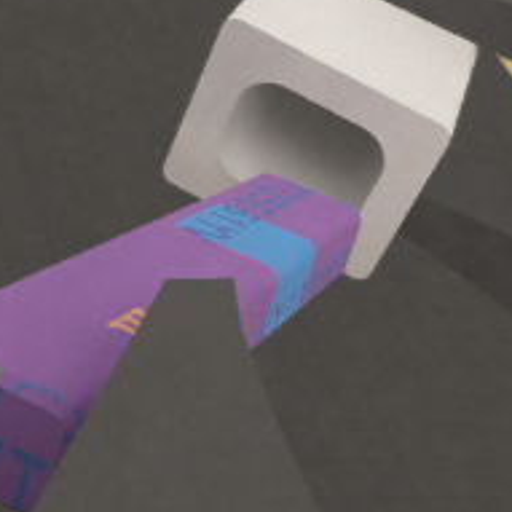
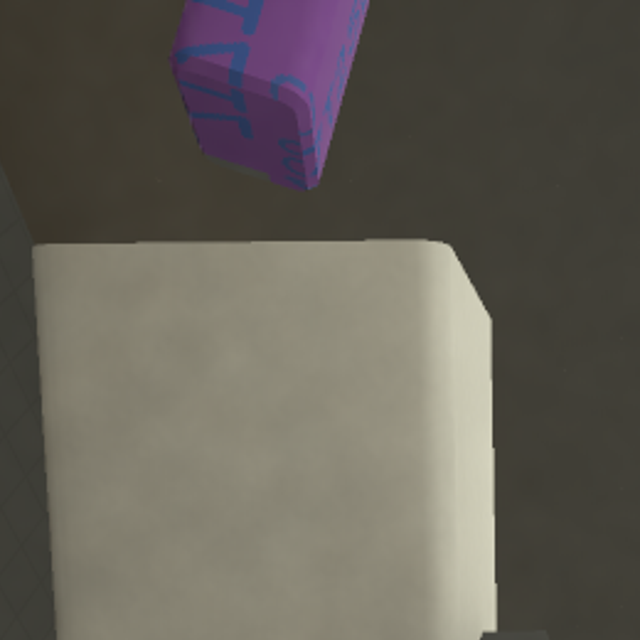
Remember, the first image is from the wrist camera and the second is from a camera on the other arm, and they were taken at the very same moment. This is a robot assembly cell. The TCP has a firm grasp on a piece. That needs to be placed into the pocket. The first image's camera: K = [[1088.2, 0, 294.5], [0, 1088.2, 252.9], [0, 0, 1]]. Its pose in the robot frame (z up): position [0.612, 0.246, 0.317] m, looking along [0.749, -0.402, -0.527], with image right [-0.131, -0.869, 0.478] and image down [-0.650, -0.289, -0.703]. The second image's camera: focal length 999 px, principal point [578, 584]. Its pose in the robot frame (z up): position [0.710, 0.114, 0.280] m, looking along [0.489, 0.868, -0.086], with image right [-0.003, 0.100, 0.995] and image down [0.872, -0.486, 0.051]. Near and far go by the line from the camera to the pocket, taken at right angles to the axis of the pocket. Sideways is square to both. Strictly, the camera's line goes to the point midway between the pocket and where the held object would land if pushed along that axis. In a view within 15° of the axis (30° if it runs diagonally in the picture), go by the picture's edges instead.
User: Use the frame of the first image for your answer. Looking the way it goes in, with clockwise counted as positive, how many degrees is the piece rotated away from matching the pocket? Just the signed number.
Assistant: -10
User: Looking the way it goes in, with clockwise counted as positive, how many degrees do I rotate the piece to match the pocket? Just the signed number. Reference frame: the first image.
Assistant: +10
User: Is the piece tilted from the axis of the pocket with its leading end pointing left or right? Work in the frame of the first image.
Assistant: Right
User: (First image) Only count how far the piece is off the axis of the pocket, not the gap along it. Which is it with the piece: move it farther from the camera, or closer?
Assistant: Move it closer to the camera, 2.6 mm.
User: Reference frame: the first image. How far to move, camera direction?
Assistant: 2.6 mm toward the camera.
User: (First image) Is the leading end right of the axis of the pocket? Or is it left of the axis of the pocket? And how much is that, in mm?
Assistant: Right, 4.2 mm
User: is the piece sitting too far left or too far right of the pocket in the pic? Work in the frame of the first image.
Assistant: too far right
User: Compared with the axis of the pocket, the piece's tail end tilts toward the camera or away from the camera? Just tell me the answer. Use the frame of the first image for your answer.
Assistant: Toward
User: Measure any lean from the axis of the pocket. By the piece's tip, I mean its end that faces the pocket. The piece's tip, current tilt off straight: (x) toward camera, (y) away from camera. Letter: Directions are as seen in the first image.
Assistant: y
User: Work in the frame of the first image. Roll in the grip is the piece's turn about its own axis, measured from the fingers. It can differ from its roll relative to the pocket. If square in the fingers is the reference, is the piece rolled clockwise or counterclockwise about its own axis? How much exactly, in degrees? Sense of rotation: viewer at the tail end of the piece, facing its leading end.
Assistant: Clockwise, 20°
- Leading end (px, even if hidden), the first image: [301, 223]
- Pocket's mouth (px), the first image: [300, 155]
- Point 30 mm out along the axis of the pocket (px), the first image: [233, 276]
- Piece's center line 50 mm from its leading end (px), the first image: [110, 341]
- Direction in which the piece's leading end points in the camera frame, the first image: [0.33, -0.22, 0.92]
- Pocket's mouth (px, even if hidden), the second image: [303, 291]
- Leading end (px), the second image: [247, 136]
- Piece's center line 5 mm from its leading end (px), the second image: [265, 74]
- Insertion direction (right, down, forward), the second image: [0.01, 0.99, 0.10]
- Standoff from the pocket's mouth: 10.4 mm
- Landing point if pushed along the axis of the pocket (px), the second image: [253, 280]
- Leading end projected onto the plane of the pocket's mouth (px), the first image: [320, 185]
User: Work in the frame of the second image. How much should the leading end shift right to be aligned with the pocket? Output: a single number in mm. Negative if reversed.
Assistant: 3.7
